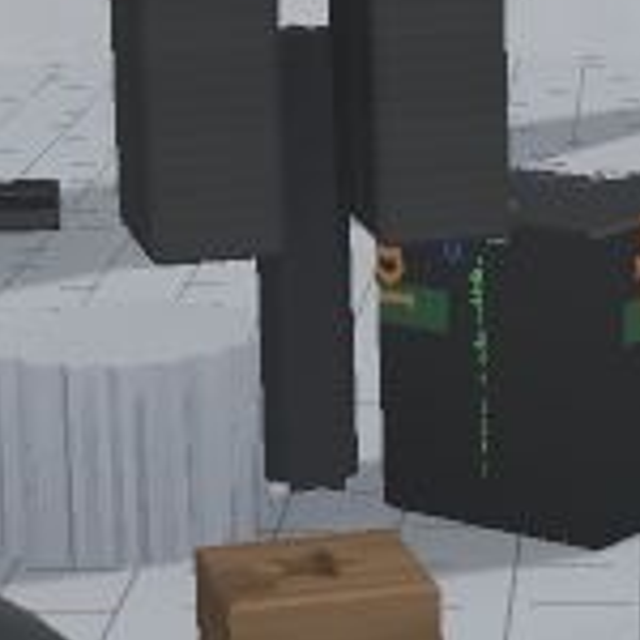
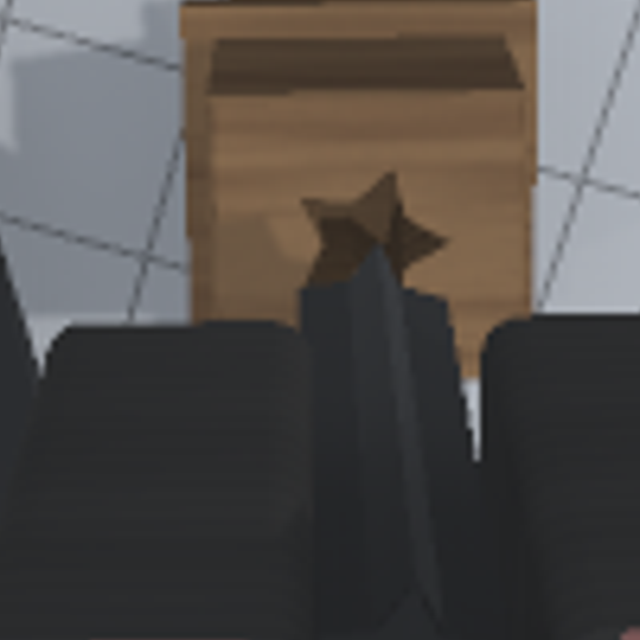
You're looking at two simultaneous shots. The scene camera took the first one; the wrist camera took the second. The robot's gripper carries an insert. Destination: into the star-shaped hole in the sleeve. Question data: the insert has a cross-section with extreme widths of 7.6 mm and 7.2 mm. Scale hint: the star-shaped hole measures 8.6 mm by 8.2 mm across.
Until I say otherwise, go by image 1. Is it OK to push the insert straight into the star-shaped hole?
No. Twist the insert 12 deg clockwise, as seen from its rear end. Shift the insert 1 mm away from the camera. Then slide it straight in.
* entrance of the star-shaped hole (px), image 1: x=314, y=565
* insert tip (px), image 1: x=313, y=481
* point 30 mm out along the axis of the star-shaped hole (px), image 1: x=301, y=201
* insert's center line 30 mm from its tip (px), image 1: x=299, y=113
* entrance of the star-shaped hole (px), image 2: x=368, y=243
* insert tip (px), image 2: x=370, y=314
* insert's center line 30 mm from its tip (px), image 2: x=395, y=590
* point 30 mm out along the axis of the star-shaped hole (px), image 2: x=391, y=477
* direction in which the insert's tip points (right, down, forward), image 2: [-0.01, -0.21, 0.98]
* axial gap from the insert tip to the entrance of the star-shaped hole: 7 mm
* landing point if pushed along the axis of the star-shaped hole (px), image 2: x=365, y=267
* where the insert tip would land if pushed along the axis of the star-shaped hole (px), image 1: x=316, y=570

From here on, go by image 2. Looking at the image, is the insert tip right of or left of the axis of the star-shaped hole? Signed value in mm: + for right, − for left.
0
